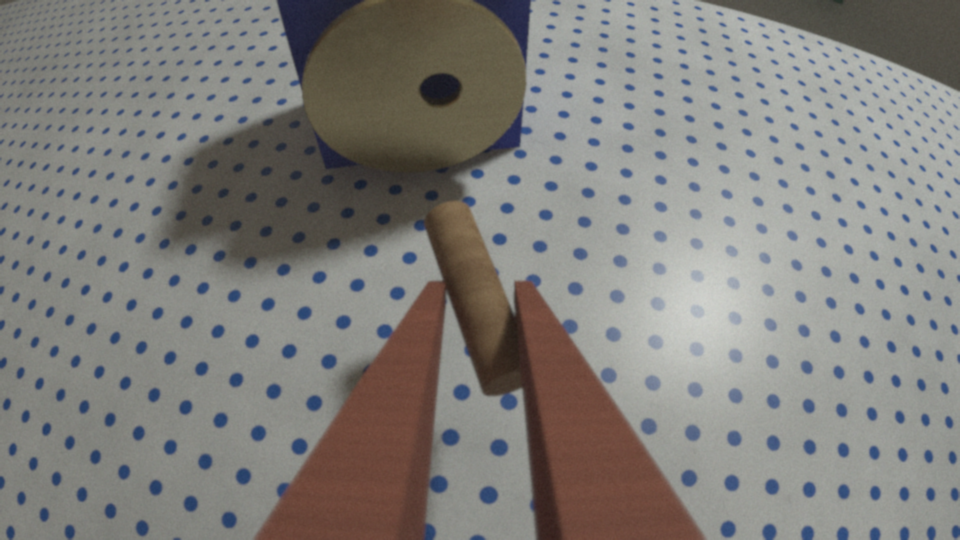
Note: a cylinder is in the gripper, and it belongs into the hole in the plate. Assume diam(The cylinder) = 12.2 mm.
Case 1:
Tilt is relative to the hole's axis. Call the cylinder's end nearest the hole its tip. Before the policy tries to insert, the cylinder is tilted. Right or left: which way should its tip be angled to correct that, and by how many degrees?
Right, 10 degrees

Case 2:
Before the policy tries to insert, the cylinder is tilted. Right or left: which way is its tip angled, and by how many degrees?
Left, 10 degrees

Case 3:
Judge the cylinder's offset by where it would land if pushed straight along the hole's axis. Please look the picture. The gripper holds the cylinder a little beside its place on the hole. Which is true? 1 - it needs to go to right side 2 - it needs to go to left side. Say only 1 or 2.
1
